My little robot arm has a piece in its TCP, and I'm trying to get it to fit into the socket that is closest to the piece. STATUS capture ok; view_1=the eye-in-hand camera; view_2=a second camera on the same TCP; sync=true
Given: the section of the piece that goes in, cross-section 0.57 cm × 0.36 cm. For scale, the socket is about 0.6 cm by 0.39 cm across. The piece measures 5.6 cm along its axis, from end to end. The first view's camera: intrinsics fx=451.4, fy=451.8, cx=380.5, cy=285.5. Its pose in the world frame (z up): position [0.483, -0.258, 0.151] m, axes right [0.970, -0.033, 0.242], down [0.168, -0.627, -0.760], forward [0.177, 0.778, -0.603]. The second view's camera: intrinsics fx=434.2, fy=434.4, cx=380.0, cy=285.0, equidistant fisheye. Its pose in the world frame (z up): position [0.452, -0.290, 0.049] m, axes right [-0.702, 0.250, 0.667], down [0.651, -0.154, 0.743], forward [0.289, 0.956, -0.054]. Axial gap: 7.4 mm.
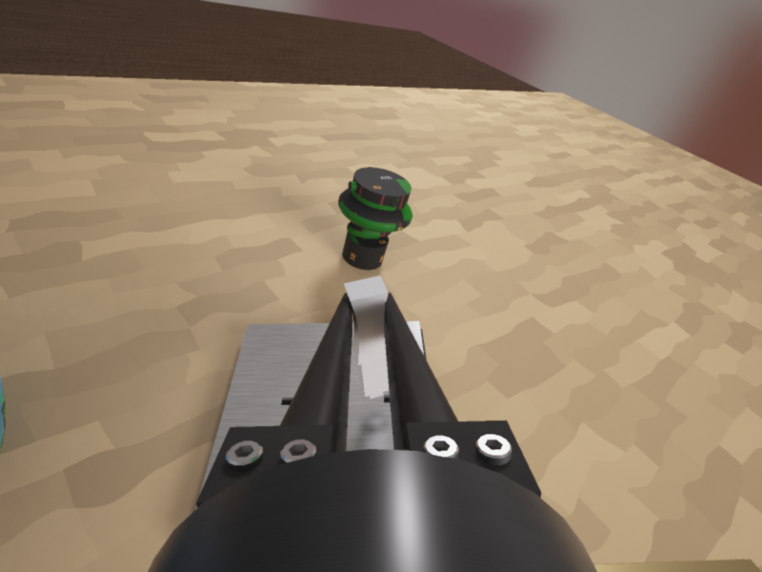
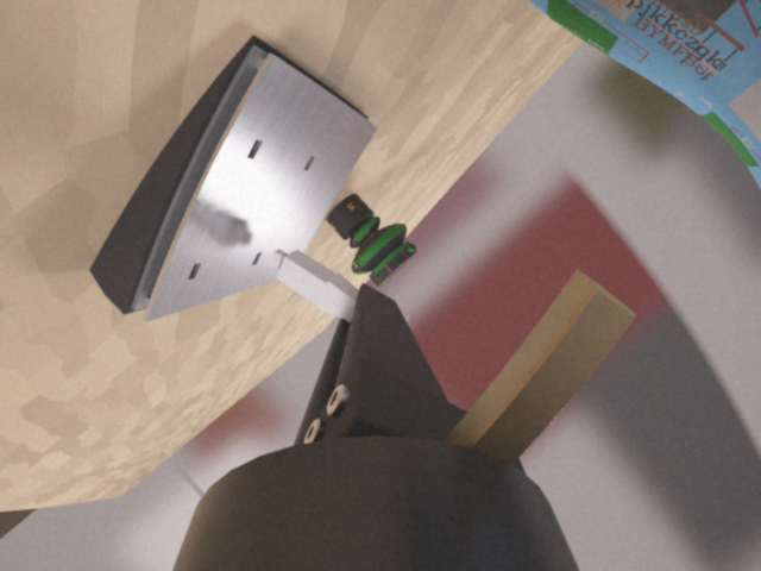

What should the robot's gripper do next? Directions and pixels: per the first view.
Swing the piece's rear end 3° right, pivoting on its tip. Twist it 15° clockwise, as seen from its rear end. Move the piece 6.5 mm right and 3.4 mm away from the camera. Then push it straight in.
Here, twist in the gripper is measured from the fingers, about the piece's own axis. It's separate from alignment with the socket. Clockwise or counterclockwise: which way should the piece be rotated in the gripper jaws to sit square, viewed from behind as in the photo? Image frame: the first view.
Clockwise
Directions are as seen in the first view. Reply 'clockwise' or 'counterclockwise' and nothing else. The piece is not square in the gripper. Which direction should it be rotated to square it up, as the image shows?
clockwise
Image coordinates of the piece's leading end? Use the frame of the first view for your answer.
[375, 393]
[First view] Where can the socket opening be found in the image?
[390, 398]
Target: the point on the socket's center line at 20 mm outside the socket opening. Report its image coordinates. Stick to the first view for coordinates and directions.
[391, 367]
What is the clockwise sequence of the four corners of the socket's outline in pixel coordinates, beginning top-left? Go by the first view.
[383, 395], [397, 394], [398, 402], [384, 402]
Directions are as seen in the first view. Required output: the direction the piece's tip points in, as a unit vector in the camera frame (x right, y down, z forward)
[0.05, 0.78, 0.63]
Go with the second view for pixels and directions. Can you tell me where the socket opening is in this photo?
[257, 258]
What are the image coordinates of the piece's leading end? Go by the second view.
[274, 255]
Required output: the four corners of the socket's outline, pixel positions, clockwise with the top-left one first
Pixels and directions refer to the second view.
[258, 252], [262, 252], [256, 264], [251, 265]
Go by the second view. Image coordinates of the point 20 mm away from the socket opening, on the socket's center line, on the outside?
[294, 286]
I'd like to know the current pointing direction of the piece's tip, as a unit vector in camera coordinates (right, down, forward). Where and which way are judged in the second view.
[-0.84, -0.52, 0.13]
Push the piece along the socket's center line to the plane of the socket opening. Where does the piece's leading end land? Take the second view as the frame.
[260, 245]
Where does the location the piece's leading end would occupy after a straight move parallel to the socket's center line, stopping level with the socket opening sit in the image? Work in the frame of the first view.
[375, 404]
